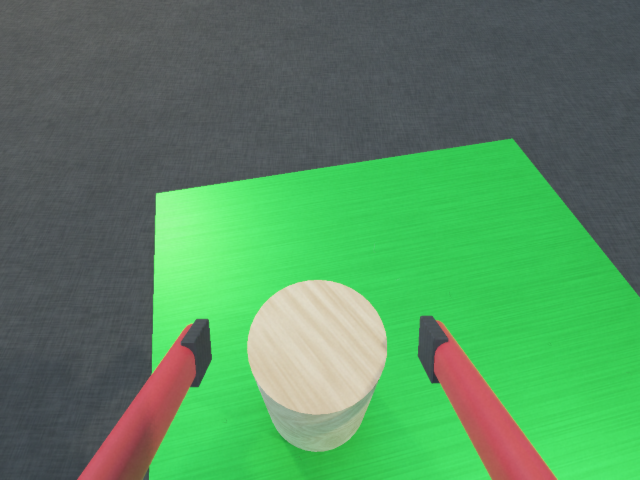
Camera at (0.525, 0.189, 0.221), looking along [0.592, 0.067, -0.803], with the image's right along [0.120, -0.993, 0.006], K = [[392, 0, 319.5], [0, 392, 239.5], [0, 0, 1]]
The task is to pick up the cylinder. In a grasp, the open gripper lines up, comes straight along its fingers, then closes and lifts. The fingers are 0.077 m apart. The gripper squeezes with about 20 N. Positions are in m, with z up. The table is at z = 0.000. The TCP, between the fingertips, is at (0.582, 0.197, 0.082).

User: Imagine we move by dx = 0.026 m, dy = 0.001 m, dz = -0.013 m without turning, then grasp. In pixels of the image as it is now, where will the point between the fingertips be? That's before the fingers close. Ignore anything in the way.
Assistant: (319, 292)

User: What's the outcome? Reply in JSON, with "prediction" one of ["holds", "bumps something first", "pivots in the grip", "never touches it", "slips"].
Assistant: {"prediction": "holds"}
